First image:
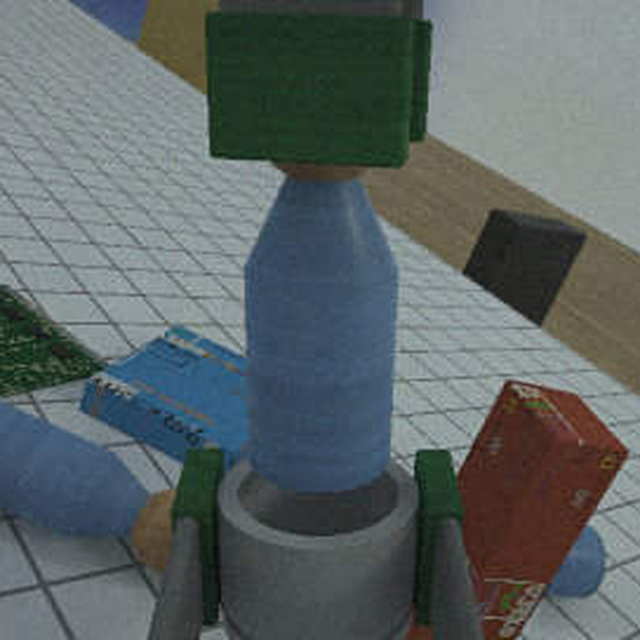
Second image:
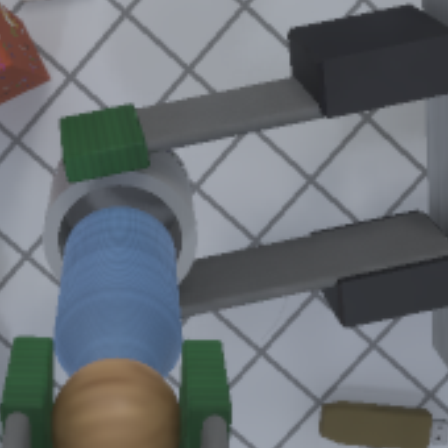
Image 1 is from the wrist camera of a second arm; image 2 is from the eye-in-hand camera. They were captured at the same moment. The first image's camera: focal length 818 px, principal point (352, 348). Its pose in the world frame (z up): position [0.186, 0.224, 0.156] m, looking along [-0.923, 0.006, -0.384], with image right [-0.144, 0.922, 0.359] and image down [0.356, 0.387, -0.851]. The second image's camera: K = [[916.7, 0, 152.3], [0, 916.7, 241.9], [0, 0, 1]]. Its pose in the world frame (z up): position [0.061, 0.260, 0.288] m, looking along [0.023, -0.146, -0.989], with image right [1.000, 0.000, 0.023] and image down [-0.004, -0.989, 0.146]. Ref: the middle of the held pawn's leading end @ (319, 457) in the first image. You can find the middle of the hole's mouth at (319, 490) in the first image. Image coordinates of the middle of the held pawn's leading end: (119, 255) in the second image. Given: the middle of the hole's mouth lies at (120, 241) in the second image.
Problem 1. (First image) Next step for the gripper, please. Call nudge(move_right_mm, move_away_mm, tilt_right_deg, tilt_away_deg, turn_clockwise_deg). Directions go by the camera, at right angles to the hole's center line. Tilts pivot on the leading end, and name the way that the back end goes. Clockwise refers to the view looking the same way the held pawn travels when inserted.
nudge(0.0, 0.0, 0, 0, 0)
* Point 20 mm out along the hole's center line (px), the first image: (320, 389)
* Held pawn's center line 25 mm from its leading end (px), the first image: (321, 325)
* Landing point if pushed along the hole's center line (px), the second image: (120, 241)
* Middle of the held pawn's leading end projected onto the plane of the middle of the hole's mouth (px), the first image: (319, 490)
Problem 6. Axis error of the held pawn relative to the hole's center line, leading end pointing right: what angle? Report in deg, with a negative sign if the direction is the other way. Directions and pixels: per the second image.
0.0
